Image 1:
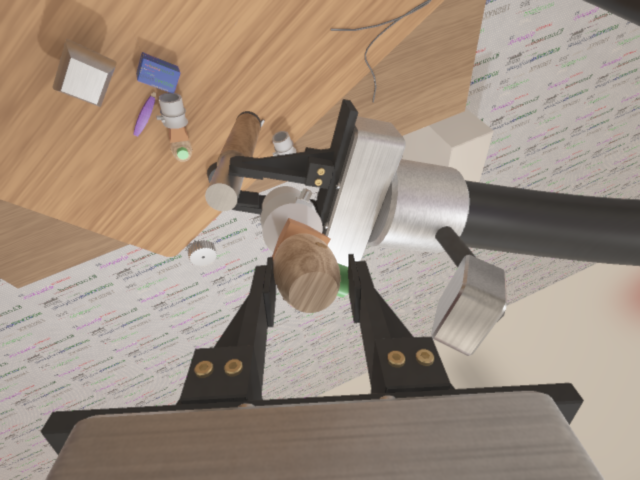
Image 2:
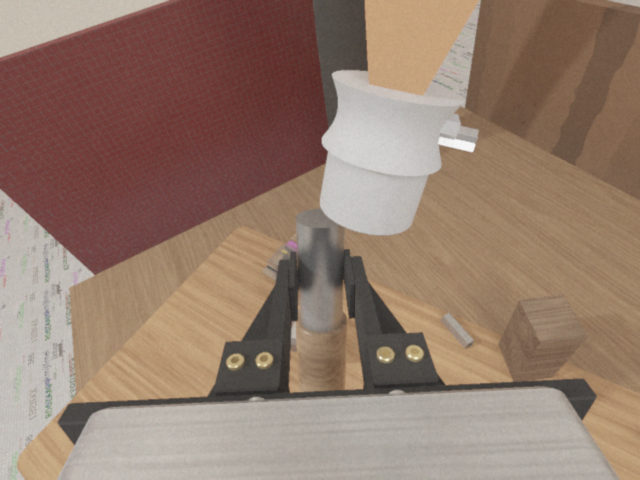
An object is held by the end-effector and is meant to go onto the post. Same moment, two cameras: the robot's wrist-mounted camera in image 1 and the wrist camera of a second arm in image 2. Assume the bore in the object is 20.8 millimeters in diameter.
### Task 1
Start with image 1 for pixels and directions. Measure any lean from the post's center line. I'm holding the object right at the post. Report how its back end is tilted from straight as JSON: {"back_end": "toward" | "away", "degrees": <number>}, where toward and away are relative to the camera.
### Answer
{"back_end": "toward", "degrees": 10}

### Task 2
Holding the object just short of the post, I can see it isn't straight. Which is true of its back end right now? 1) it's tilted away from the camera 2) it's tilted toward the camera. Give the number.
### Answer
2

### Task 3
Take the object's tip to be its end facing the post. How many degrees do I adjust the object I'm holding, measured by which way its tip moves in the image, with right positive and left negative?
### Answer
7°

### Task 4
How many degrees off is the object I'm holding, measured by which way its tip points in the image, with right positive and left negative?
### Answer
-7°

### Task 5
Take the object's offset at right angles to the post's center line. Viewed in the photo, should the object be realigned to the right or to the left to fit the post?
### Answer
Left

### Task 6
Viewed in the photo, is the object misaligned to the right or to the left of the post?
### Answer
Right

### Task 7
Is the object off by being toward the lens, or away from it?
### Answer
Toward the lens, 14.6 mm.
